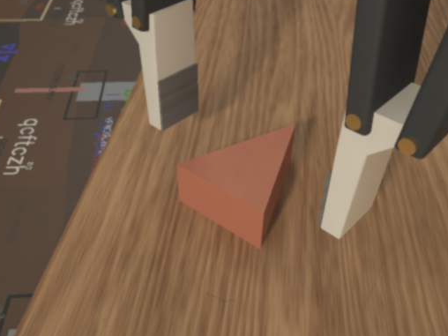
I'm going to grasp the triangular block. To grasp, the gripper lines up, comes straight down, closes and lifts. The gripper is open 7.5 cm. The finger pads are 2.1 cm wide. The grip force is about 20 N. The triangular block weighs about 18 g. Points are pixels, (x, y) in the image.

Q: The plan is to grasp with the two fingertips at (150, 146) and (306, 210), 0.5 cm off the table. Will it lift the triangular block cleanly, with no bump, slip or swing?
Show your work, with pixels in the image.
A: Way in: clear.
The fingers overlap it by 1.4 cm from their tips.
Width at the pads: 3.4 cm
Once gripped, the pads press on it about 20° from head-on.
Weight: about 18 g
Center of mass: (245, 182), 0.3 cm horizontally from the middle of where it's gripped
The pads can hold that.
Answer: Yes.
